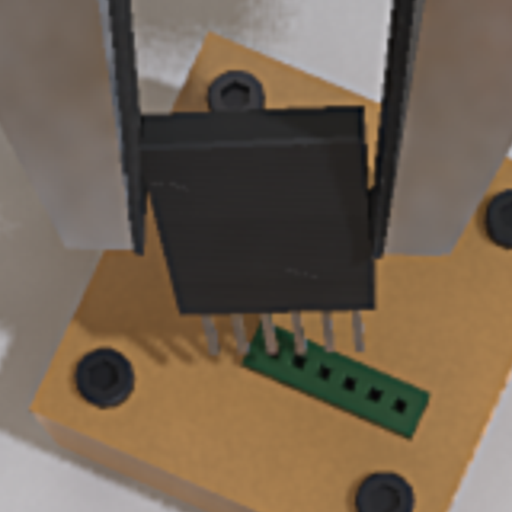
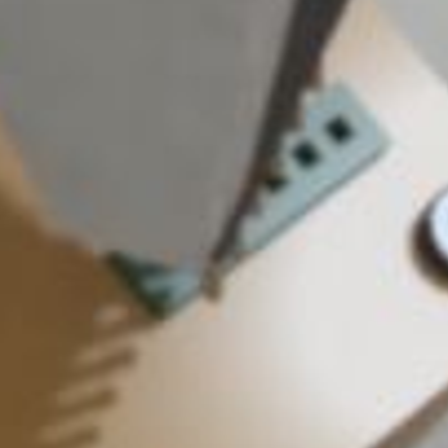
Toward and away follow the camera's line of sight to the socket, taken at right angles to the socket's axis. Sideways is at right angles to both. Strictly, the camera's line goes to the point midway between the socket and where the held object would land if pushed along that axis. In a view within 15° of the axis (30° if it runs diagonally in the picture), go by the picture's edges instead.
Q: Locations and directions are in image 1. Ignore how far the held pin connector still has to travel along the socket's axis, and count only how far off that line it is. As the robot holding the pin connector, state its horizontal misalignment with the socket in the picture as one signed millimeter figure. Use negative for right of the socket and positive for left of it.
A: +4.2 mm
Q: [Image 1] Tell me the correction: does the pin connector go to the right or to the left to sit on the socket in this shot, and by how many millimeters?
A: To the right, 4.2 millimeters
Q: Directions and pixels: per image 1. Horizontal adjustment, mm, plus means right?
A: 4.2 mm
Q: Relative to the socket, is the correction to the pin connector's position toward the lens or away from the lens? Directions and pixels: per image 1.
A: Toward the lens
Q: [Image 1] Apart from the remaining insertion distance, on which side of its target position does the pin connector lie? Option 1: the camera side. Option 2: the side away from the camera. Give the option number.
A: 2
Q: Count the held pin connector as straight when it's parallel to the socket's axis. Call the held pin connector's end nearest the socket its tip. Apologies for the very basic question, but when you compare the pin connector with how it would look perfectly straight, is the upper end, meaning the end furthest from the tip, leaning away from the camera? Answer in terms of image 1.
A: Yes
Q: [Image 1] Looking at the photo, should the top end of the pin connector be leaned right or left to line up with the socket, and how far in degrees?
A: Right, 2°
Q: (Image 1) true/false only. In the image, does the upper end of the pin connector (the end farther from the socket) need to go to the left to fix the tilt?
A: false
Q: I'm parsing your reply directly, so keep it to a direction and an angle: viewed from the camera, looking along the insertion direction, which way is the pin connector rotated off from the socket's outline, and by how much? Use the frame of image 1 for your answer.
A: counterclockwise 23°
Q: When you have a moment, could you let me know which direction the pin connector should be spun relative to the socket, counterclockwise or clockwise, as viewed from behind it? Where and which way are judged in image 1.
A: Clockwise
